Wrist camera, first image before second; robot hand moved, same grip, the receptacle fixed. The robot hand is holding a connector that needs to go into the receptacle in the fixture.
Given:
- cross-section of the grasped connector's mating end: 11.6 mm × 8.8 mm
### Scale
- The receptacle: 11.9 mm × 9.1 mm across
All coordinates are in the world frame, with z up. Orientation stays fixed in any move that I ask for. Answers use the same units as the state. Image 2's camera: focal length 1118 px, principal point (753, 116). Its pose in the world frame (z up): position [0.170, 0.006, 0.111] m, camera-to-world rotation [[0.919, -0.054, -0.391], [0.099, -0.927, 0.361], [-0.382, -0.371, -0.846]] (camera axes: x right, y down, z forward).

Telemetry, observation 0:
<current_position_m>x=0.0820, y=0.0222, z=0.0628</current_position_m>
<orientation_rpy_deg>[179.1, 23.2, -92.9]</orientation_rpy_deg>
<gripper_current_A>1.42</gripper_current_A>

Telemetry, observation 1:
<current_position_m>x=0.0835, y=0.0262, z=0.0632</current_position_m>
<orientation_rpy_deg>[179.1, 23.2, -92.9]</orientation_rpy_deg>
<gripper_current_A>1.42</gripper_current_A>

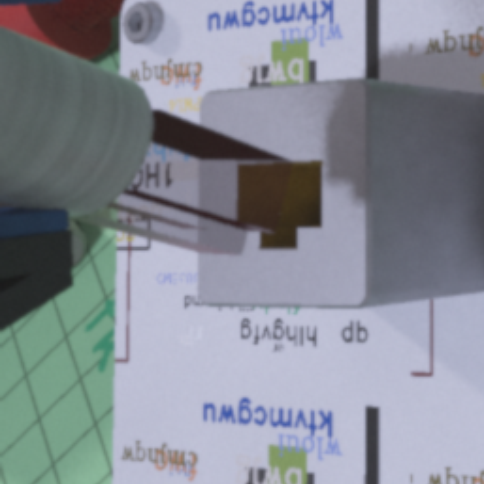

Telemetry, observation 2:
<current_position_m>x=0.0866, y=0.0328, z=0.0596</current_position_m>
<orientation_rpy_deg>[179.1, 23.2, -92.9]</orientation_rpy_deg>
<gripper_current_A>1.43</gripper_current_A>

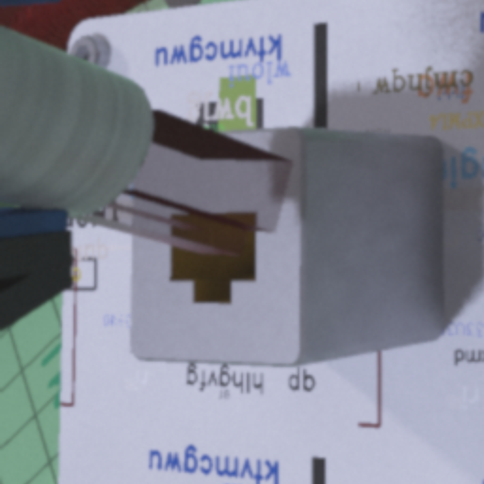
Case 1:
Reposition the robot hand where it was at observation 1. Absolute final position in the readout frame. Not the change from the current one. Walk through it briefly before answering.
Now at x=0.0866, y=0.0328, z=0.0596
Move by x=-0.0031, y=-0.0066, z=0.0036
x: 0.0866 - 0.0031 = 0.0835
y: 0.0328 - 0.0066 = 0.0262
z: 0.0596 + 0.0036 = 0.0632
Answer: x=0.0835, y=0.0262, z=0.0632
